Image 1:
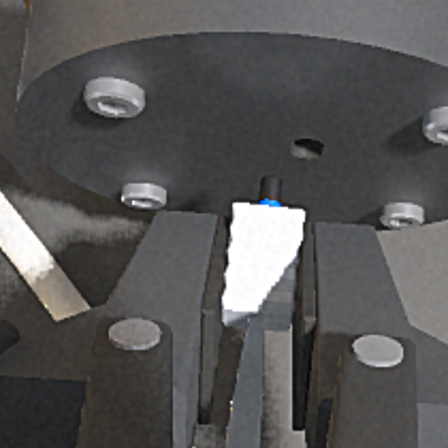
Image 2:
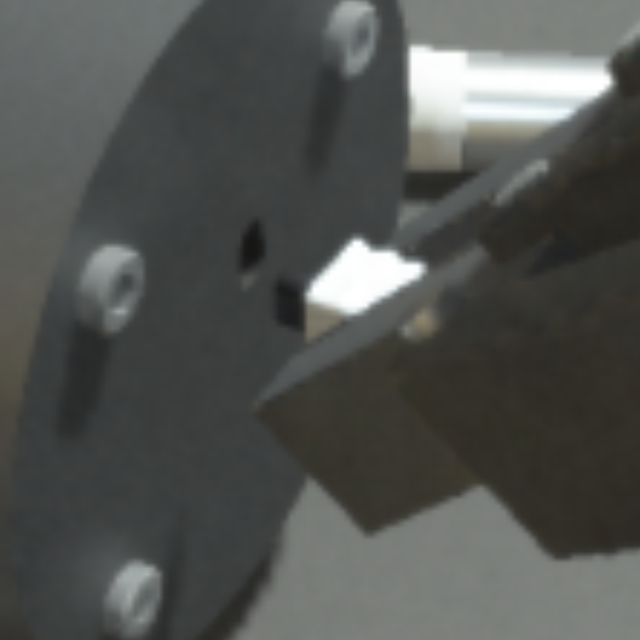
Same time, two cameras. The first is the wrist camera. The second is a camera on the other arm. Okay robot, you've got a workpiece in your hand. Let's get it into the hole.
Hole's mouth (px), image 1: (307, 148)
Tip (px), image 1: (271, 183)
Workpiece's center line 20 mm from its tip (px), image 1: (254, 340)
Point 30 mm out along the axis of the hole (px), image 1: (292, 384)
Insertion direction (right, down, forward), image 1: [0.06, -0.97, 0.24]
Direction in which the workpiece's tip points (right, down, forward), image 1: [0.10, -0.96, 0.26]
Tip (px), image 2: (282, 295)
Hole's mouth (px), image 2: (252, 253)
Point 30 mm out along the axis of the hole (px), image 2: (579, 364)
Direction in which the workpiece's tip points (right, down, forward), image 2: [-0.90, -0.33, 0.27]
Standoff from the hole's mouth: 5 mm
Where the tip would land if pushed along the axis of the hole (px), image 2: (227, 276)
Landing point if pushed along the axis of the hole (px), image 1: (274, 145)

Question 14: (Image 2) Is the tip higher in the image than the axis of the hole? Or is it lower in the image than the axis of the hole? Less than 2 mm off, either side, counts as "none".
Lower

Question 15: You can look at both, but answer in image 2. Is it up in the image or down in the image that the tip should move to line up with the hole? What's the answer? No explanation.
Up

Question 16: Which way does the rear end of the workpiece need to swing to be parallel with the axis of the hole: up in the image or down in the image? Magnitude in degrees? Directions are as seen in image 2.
1° up

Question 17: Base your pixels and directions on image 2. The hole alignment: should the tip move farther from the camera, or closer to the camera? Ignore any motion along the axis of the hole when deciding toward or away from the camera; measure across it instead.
Farther

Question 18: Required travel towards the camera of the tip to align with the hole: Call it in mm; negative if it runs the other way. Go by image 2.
-3
